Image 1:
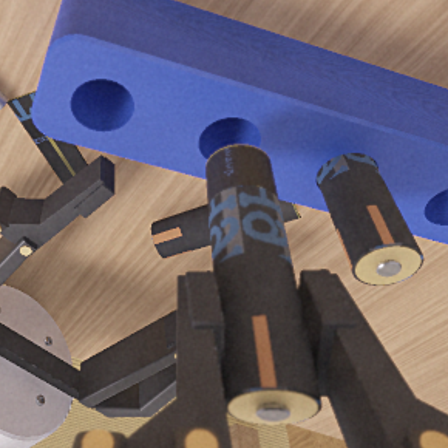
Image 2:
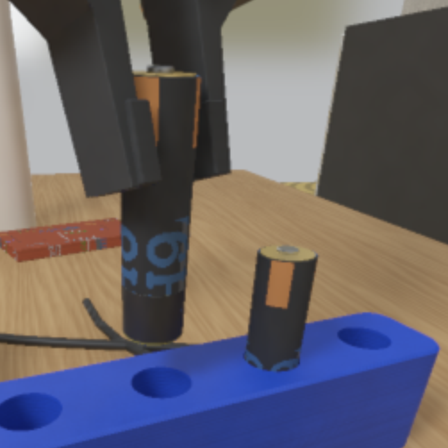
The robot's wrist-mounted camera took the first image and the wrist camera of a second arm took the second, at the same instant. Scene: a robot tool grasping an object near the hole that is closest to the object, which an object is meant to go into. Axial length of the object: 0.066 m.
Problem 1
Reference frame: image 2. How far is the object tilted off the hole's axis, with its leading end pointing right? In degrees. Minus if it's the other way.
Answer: -1.2
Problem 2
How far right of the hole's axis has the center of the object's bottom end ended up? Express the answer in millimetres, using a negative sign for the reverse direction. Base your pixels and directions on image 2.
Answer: -2.9
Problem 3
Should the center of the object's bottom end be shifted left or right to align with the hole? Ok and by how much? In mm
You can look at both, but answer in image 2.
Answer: 2.9 mm right
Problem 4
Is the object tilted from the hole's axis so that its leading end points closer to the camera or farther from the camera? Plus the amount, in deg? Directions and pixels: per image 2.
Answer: 3.9 degrees farther
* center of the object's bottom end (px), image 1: (237, 167)
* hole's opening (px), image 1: (229, 142)
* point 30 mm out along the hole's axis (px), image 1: (243, 212)
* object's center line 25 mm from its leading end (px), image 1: (248, 238)
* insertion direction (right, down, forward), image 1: [0.04, -0.63, 0.77]
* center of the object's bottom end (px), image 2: (152, 331)
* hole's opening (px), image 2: (161, 381)
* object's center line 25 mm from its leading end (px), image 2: (154, 249)
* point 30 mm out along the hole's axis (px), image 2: (162, 290)
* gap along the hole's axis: 16.1 mm
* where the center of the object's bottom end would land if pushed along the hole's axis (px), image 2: (152, 377)
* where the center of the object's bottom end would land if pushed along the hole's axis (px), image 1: (230, 132)
